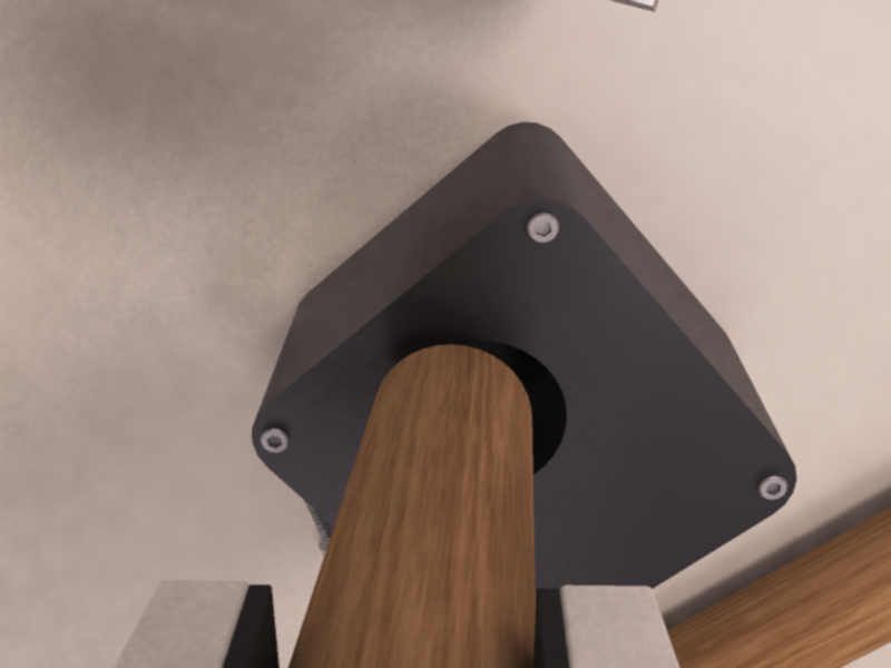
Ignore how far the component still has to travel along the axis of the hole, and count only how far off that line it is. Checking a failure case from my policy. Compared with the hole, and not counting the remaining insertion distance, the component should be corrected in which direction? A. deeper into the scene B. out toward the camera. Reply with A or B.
A
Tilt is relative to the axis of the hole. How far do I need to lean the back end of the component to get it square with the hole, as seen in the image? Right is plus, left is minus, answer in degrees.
3°
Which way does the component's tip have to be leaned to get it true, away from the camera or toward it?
Toward
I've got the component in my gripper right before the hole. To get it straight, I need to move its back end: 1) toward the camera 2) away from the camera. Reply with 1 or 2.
2
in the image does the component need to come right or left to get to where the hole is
right
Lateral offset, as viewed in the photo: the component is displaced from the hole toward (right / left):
Left
